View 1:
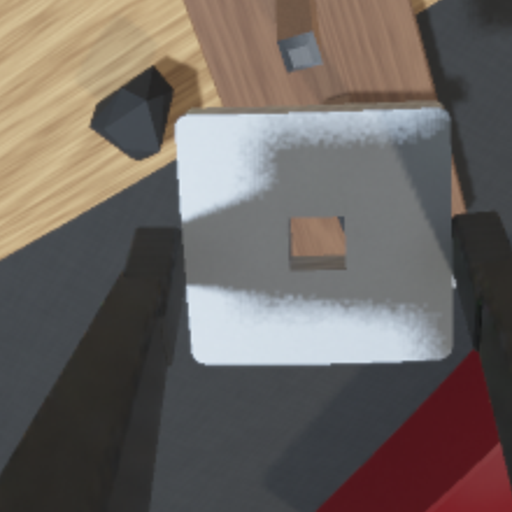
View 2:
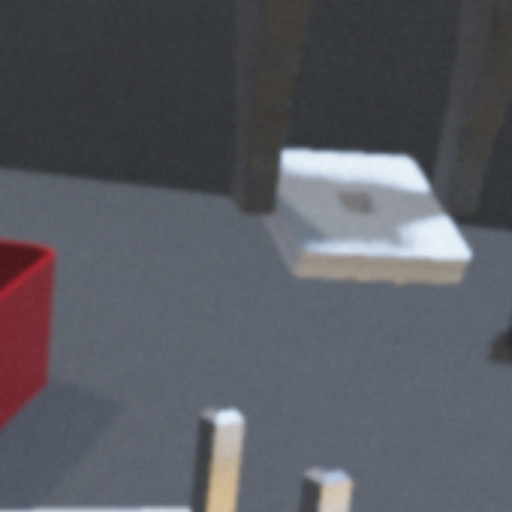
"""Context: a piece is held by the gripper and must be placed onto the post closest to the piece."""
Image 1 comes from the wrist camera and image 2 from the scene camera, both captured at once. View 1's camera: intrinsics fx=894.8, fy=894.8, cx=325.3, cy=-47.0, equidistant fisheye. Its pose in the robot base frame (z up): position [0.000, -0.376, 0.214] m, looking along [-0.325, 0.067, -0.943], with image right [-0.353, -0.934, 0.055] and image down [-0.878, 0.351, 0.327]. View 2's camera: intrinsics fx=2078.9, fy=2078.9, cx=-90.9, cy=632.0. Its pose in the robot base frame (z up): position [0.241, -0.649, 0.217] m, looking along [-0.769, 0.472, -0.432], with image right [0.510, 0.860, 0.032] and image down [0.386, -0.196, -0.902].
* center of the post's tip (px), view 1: [300, 56]
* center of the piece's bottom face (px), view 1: [318, 230]
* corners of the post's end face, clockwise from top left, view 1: [287, 50], [307, 45], [312, 62], [293, 67]
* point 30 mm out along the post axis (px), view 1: [305, 135]
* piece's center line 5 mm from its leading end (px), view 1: [317, 241]
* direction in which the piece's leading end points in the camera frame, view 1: [0.03, 0.00, 1.00]
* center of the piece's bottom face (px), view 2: [348, 228]
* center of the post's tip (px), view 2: [328, 469]
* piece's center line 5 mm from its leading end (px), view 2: [356, 208]
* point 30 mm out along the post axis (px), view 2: [345, 335]
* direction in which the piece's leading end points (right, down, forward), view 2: [-0.17, 0.71, 0.68]
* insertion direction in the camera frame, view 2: [-0.03, 0.90, 0.43]
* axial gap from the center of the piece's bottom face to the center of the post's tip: 51.9 mm
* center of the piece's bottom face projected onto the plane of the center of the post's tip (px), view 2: [319, 464]
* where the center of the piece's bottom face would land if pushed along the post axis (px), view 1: [305, 69]

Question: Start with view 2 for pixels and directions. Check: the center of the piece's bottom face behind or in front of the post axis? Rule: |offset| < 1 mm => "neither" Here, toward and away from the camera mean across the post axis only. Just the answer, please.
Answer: behind

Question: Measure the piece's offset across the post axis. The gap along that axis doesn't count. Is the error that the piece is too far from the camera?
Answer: Yes

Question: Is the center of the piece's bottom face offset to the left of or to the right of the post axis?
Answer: left

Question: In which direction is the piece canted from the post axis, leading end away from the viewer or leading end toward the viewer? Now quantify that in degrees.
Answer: 16° away

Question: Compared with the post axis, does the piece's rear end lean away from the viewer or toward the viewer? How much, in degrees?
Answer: 16° toward

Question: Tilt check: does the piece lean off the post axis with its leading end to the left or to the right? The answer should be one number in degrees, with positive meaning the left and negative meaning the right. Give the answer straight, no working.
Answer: 12

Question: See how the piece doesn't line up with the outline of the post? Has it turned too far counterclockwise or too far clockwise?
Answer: clockwise

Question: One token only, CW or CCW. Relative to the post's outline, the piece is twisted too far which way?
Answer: CW

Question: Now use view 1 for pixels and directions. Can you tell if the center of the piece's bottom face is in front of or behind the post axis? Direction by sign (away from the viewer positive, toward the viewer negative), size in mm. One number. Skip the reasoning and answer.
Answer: 2.9

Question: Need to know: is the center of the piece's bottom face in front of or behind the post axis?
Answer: behind
